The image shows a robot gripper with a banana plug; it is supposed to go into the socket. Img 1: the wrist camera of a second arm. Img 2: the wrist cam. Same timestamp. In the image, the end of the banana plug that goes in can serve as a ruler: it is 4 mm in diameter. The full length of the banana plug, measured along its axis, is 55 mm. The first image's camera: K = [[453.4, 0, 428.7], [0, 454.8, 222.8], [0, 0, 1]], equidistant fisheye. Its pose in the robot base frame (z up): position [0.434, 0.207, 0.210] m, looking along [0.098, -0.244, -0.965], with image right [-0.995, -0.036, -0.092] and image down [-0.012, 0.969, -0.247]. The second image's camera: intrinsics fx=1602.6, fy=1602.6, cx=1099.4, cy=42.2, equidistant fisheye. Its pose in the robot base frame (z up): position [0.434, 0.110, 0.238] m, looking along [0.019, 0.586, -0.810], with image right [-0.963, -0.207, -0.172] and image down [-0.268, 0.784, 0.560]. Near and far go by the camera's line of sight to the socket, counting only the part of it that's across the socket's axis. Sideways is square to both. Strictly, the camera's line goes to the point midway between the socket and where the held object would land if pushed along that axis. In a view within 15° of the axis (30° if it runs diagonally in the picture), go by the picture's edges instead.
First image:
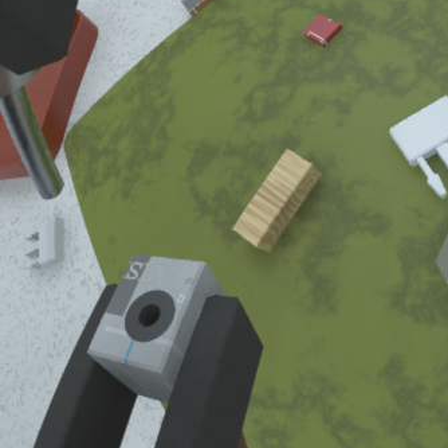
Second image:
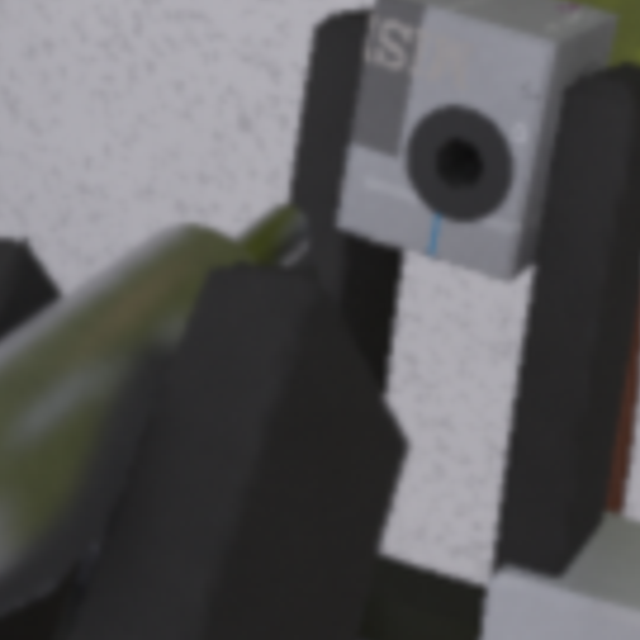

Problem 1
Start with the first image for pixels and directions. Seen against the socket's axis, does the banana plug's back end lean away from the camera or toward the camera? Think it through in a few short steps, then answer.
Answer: If it were straight, the banana plug would be seen about 63° from end-on
It's seen about 56° from end-on
Its back end leans 63 - 56 = 7° toward the camera, so its leading end points away from the camera
So: Toward

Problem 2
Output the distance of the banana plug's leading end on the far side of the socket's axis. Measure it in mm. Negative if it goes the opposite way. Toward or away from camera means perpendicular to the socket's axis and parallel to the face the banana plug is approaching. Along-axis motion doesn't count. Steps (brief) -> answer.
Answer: The first image: leading end at [53, 192], socket at [149, 315]
The second image: leading end at [287, 228], socket at [459, 164]
Let g be the gap along the axis, d the offset away from the first image's camera, and s the offset downward in the first image
s ≈ 0.5 mm
In the first image it looks 21.8 mm out along the axis: 0.7 g + 0.72 d = 21.8
In the second image it looks -2.3 mm across the axis (down is positive): -0.96 d + 0.29 s = -2.3
Solving: g = 28.5 mm, d = 2.5 mm
So: 2.5
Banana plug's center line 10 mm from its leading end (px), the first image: [26, 133]
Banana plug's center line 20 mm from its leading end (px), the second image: [186, 315]
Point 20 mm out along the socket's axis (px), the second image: [364, 219]
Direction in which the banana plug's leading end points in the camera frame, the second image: [-0.16, -0.15, 0.97]
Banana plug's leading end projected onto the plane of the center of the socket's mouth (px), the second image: [436, 147]
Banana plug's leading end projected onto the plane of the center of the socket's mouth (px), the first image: [140, 309]

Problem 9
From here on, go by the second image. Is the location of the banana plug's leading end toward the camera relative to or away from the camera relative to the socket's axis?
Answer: Away

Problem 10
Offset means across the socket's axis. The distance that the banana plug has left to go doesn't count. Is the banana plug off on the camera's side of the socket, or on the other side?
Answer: the other side

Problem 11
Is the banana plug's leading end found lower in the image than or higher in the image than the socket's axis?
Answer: Higher

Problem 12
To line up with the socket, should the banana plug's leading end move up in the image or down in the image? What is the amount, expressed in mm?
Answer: Down, 2.3 mm
